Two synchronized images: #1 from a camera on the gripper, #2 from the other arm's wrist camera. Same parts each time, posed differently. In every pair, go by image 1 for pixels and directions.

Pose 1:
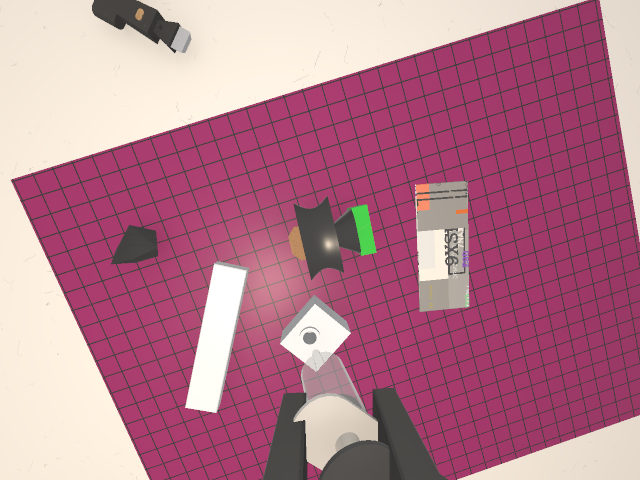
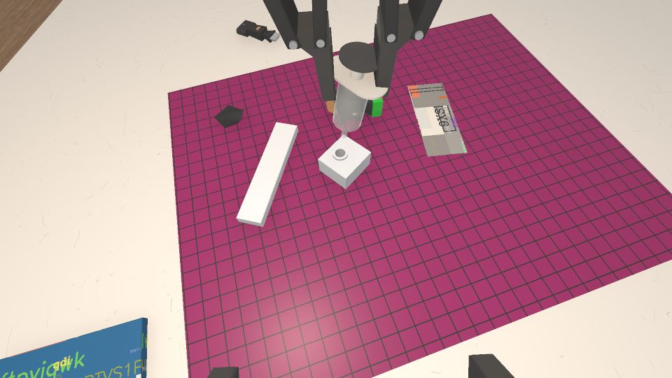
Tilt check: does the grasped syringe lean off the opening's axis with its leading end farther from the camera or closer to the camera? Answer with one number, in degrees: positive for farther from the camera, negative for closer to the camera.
0

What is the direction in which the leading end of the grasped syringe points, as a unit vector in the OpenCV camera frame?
[-0.21, -0.10, 0.97]

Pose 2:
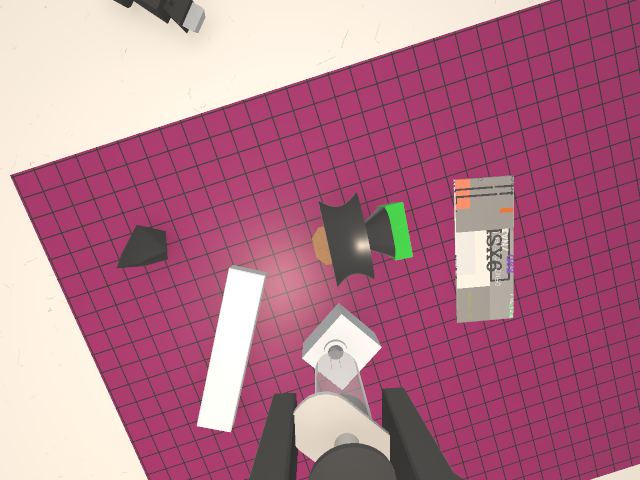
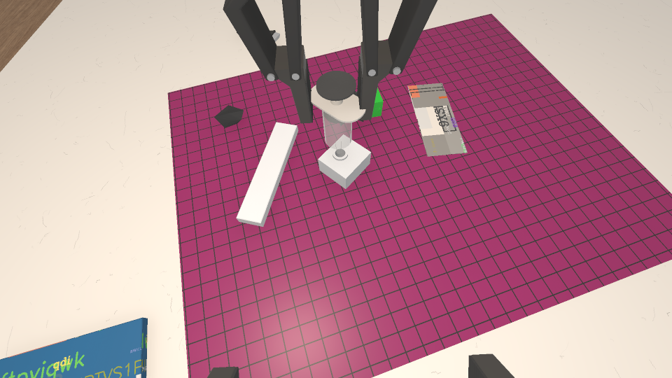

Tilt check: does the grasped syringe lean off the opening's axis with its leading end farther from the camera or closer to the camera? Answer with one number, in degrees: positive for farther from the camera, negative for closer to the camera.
0

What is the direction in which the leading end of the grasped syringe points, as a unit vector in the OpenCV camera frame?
[-0.03, -0.11, 0.99]

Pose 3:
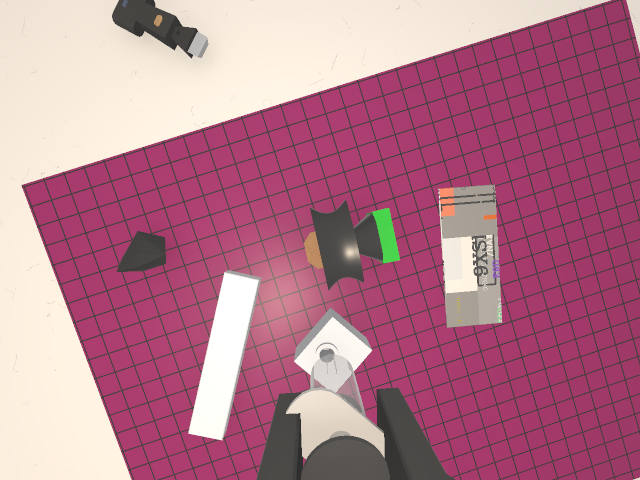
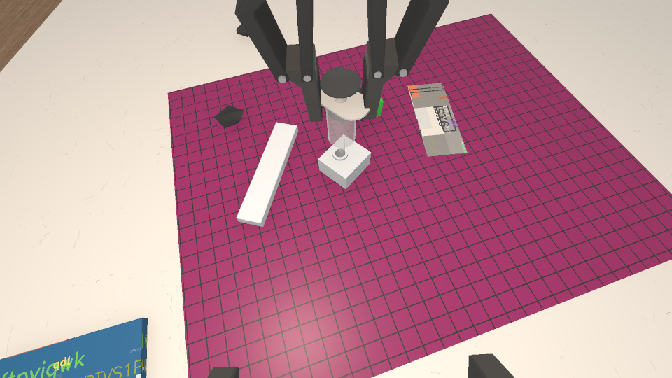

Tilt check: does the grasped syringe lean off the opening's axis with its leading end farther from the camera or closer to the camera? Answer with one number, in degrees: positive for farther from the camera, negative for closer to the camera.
0

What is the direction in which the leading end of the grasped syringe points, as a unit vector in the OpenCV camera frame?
[-0.03, -0.04, 1.00]

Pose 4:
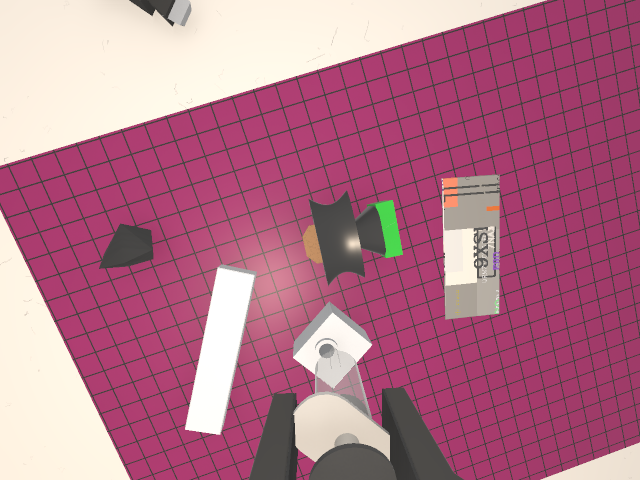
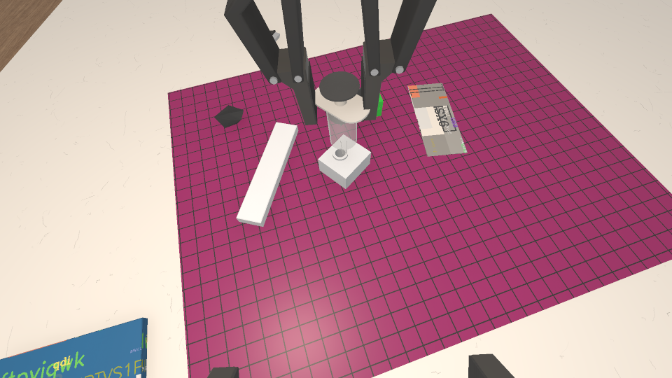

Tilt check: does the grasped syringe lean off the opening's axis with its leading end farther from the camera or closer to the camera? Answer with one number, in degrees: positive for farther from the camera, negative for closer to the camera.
0

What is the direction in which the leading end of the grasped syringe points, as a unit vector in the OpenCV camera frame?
[-0.03, -0.11, 0.99]

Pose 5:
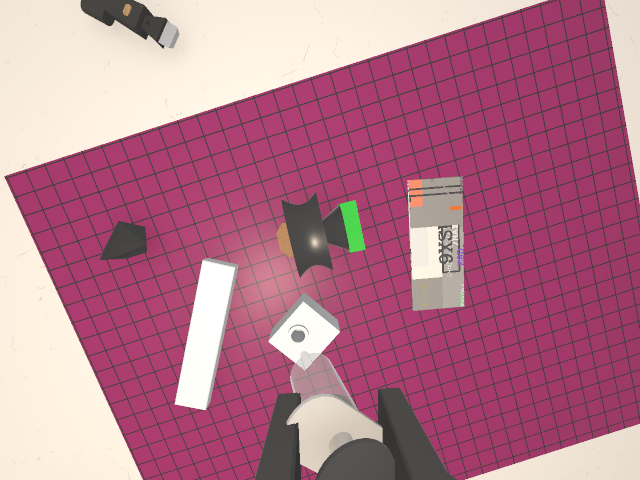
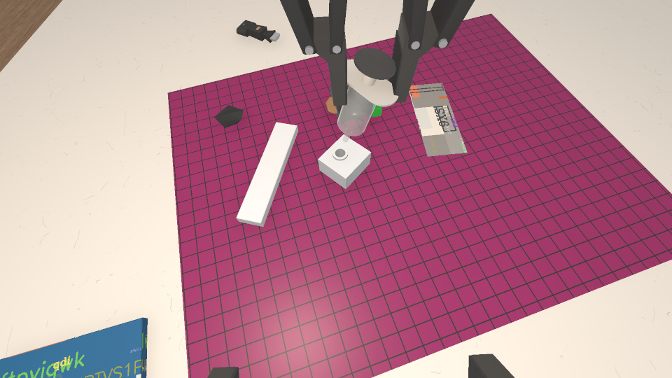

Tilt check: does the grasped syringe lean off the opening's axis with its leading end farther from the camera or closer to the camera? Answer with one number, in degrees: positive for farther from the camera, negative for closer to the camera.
2

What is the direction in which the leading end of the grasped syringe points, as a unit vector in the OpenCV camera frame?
[-0.28, -0.09, 0.96]
